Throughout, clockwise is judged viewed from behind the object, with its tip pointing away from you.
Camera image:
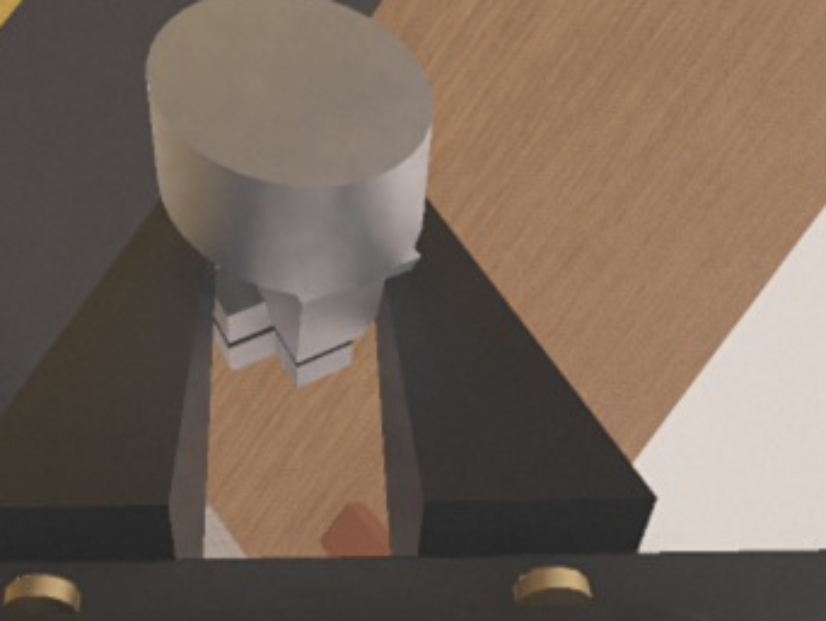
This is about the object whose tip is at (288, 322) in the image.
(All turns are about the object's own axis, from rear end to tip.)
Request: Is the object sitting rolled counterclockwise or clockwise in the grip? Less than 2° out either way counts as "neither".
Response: counterclockwise
